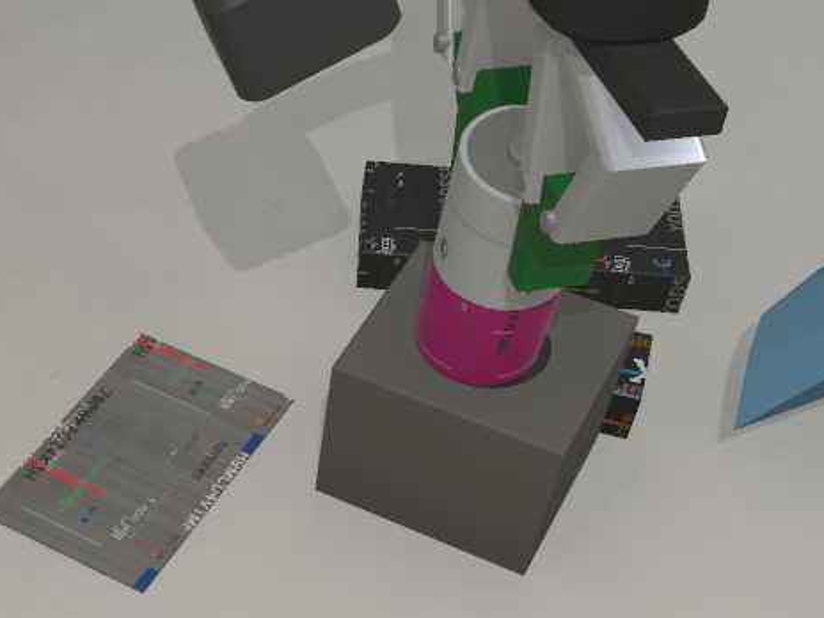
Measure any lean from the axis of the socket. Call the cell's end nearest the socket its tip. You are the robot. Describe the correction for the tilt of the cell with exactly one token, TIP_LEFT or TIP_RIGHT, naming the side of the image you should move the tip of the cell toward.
TIP_RIGHT
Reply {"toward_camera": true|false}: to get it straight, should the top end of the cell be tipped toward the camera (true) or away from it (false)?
{"toward_camera": false}
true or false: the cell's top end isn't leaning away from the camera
true
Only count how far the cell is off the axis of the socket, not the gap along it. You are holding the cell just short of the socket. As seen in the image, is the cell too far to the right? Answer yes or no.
No
